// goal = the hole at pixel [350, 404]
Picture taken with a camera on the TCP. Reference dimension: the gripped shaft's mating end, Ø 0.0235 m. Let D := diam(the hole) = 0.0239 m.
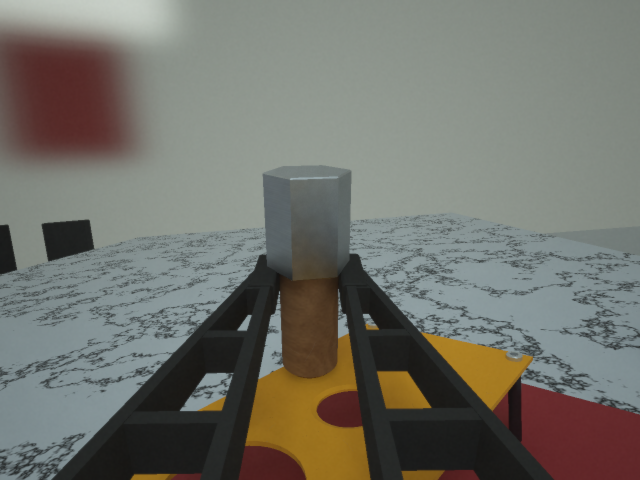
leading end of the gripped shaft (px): (310, 363)
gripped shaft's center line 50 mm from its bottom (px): (308, 254)
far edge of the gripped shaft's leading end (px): (310, 350)
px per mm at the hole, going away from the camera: 1.6
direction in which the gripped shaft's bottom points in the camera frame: [0.00, 0.95, 0.32]
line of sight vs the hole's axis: 59.1°
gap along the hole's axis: 2 mm
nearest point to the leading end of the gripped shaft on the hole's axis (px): (349, 398)
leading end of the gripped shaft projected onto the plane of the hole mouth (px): (310, 368)
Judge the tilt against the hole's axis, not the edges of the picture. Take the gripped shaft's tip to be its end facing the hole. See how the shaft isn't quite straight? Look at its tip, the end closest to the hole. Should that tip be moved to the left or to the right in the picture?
Right
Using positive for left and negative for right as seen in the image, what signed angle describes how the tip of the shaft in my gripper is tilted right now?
4.3°
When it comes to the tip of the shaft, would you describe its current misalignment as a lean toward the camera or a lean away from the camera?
Away
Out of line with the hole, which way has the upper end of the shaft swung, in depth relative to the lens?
Toward the lens
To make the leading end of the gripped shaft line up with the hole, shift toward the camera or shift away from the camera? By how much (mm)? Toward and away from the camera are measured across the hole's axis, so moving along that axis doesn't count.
toward, 30 mm
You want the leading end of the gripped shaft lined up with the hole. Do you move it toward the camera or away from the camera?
toward
